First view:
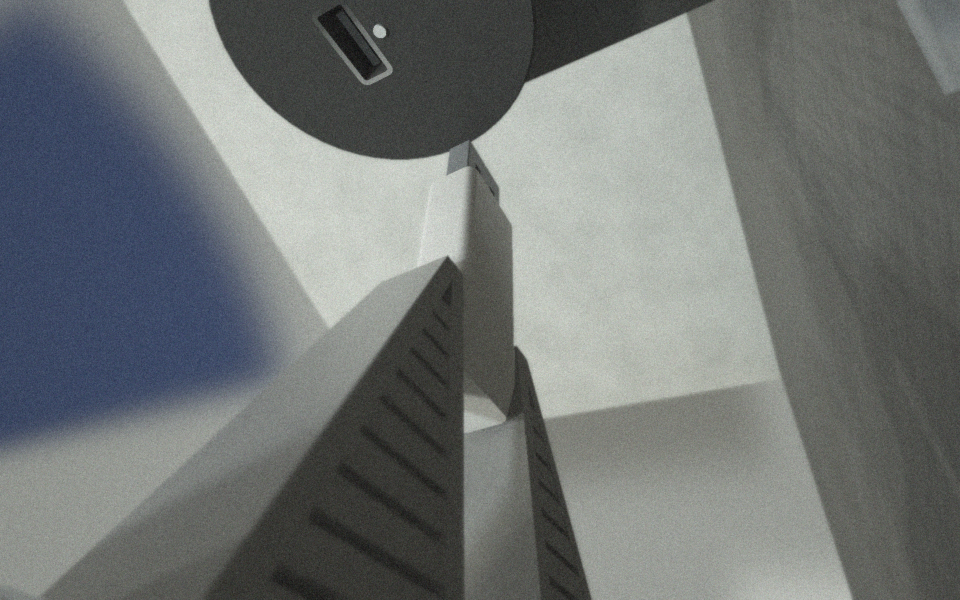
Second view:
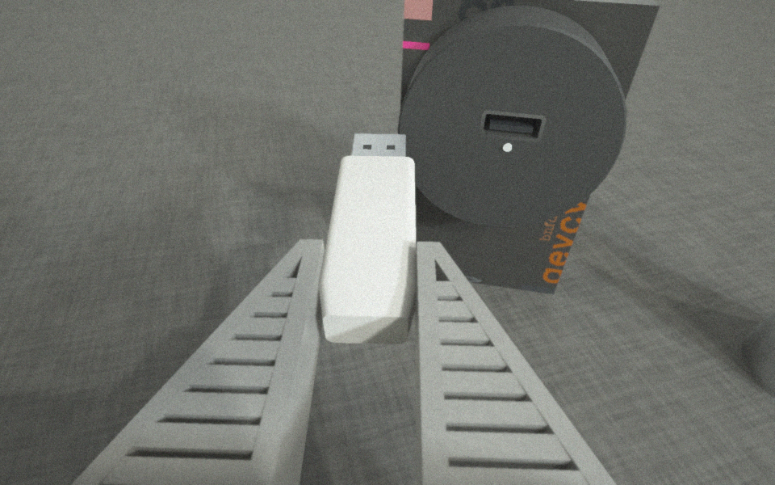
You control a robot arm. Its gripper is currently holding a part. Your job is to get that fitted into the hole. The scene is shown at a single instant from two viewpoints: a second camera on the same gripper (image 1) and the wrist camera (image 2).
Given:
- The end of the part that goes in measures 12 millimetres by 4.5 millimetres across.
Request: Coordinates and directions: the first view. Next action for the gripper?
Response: Tilt the part's tail end 10° further from the camera, pivoting on its tip. Shift the part 23.7 mm to the left and 18.5 mm nearer to the camera. Then guide it straight in.

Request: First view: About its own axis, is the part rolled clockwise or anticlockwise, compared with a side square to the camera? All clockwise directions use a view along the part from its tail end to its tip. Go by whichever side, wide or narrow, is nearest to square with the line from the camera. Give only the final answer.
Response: anticlockwise
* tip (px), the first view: [475, 169]
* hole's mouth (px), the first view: [353, 44]
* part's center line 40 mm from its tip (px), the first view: [464, 325]
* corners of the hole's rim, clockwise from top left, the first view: [316, 17], [340, 3], [388, 69], [365, 81]
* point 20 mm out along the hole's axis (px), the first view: [330, 126]
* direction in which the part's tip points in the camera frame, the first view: [0.03, -0.71, 0.71]
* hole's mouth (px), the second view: [511, 126]
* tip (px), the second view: [380, 141]
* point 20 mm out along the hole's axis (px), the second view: [514, 172]
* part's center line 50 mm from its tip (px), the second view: [366, 315]
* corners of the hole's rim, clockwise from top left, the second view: [486, 113], [542, 119], [537, 138], [482, 133]
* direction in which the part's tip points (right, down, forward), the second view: [0.03, -0.71, 0.71]
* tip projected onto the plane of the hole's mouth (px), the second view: [382, 136]
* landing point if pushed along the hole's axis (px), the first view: [475, 160]
